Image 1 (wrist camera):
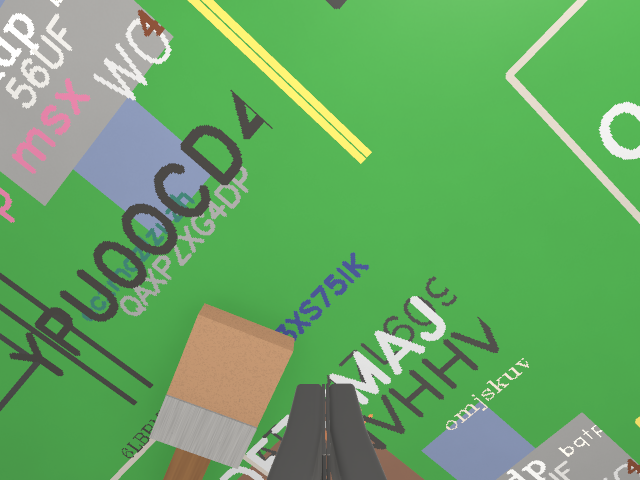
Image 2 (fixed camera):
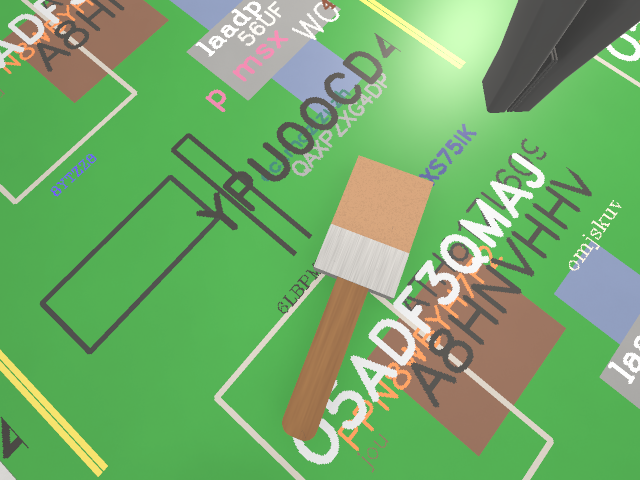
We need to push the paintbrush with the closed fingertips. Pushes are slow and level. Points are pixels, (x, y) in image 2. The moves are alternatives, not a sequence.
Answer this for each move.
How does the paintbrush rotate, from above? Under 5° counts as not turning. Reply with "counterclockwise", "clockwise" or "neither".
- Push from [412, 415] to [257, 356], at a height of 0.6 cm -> clockwise
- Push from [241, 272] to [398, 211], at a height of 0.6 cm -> clockwise
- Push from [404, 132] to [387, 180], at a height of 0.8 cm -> neither
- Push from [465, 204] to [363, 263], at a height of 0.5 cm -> counterclockwise
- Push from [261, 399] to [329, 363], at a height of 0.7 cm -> counterclockwise
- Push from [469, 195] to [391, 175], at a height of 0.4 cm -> counterclockwise
